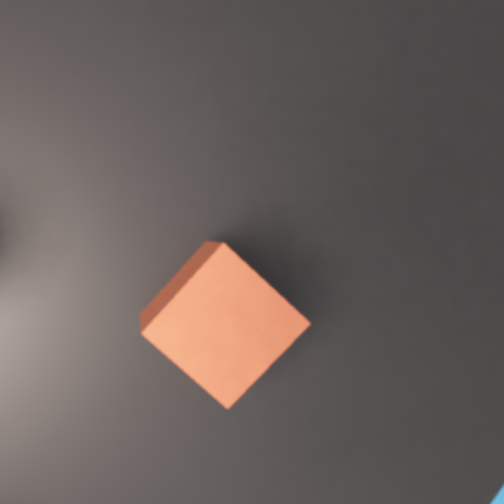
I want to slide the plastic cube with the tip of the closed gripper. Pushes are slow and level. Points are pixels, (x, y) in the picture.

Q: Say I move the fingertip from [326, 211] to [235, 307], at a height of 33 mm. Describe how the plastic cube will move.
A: It slides along with almost no turn.
